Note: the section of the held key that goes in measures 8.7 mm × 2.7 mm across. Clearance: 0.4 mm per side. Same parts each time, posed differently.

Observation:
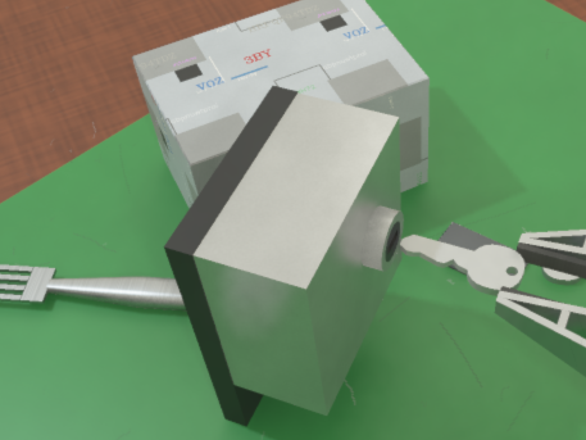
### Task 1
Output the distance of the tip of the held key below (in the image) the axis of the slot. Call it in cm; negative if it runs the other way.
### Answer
0.00

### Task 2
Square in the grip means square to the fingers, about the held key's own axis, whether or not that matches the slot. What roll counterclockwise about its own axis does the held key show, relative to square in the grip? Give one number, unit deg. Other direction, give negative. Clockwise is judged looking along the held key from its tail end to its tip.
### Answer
0
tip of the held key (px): x=401, y=243
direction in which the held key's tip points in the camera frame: [-0.93, -0.28, 0.25]
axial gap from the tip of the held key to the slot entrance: 0.31 cm

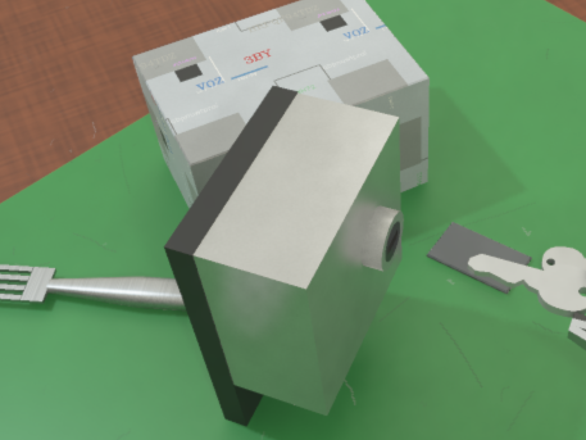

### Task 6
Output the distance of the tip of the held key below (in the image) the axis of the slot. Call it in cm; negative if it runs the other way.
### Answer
0.02
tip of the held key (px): x=468, y=263
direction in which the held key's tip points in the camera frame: [-0.93, -0.28, 0.25]
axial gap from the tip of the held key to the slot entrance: 2.77 cm

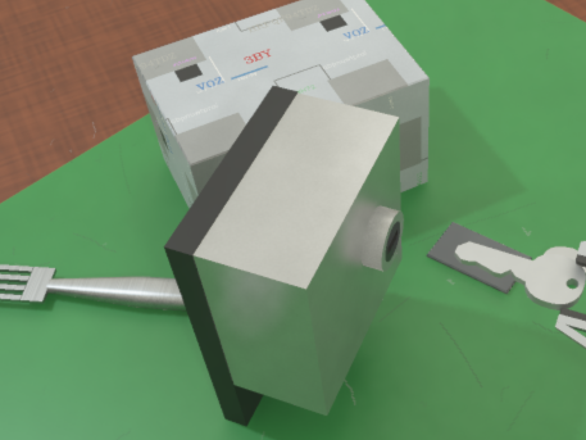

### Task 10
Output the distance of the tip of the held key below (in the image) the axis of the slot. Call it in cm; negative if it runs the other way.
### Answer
-0.25
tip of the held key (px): x=456, y=251
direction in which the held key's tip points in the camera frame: [-0.91, -0.30, 0.28]
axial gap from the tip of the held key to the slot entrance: 2.37 cm

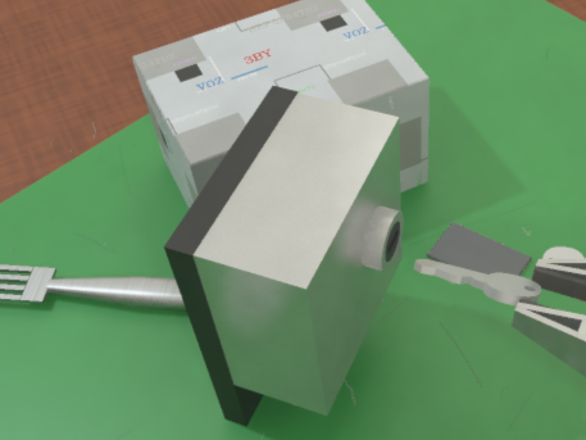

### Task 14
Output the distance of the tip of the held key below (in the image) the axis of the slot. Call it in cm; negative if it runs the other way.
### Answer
0.54

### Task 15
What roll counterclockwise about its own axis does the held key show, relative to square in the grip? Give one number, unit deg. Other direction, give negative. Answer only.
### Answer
-18
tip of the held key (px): x=415, y=264
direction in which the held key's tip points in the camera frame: [-0.94, -0.26, 0.21]
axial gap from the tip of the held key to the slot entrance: 1.05 cm

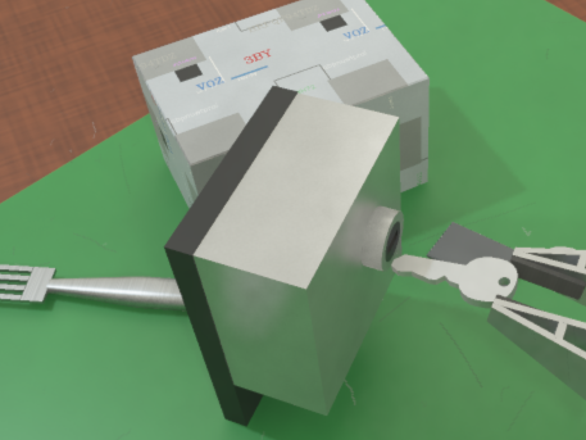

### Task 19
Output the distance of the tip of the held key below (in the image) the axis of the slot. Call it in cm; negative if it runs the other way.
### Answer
0.77

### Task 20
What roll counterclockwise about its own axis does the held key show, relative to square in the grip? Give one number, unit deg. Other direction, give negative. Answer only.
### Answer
9
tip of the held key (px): x=393, y=264
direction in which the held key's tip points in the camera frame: [-0.91, -0.19, 0.36]
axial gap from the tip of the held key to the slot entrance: 0.33 cm

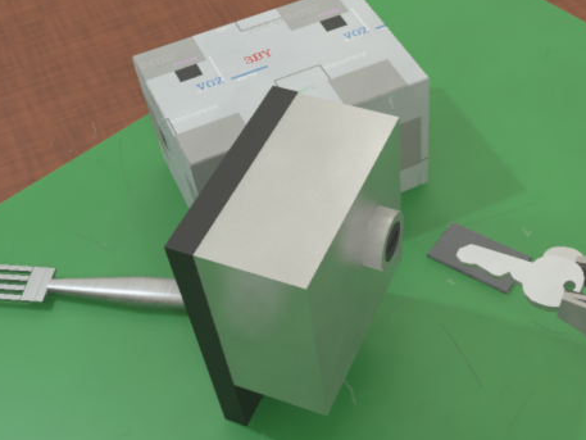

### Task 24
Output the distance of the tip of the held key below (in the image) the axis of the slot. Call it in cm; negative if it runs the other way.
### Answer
-0.19
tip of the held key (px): x=458, y=253
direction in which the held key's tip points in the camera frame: [-0.86, -0.31, 0.41]
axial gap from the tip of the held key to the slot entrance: 2.39 cm

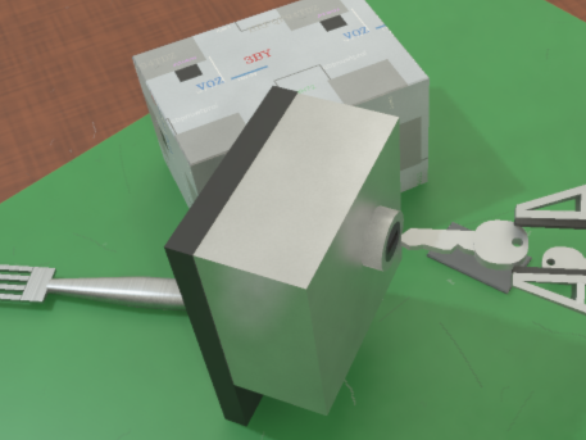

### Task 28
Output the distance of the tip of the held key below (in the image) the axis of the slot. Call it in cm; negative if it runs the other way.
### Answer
-0.12

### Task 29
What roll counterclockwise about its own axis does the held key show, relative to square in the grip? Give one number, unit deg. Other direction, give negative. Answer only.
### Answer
-32
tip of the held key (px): x=401, y=240
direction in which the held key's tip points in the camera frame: [-1.00, -0.05, 0.07]
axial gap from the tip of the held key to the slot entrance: 0.32 cm

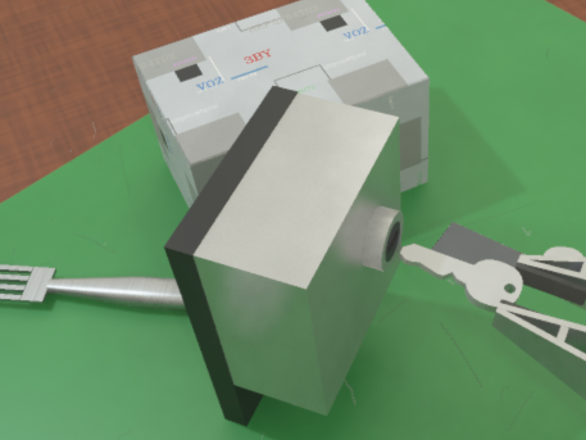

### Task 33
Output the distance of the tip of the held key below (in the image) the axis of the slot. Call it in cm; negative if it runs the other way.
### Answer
0.28

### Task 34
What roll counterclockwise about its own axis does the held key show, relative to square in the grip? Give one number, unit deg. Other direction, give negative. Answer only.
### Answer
11
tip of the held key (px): x=401, y=252
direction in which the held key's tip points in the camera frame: [-0.92, -0.35, 0.19]
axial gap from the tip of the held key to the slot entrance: 0.39 cm
